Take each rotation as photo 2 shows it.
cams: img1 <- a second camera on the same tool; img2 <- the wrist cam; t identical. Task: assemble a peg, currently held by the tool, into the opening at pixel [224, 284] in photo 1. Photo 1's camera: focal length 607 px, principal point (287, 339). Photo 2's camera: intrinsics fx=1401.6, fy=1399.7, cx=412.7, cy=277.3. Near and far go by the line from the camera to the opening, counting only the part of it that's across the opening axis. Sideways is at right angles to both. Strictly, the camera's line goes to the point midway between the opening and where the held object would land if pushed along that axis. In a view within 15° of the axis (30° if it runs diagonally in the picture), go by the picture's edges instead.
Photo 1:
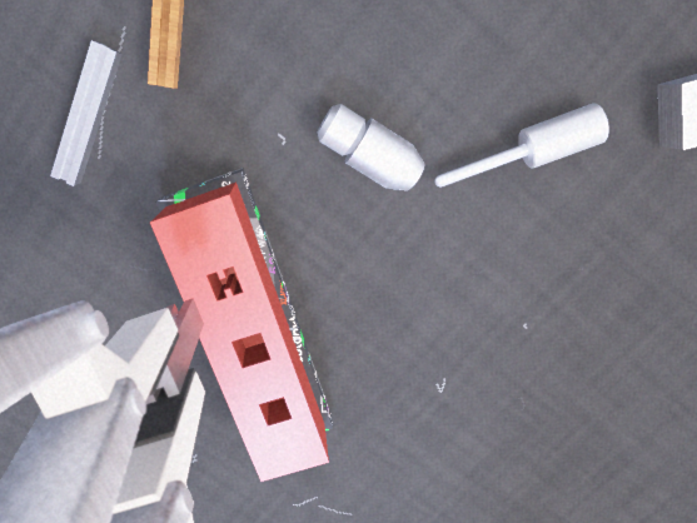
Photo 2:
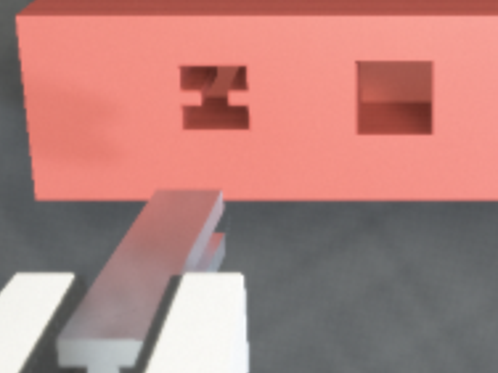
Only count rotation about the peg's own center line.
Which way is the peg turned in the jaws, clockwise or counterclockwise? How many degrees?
0.0°
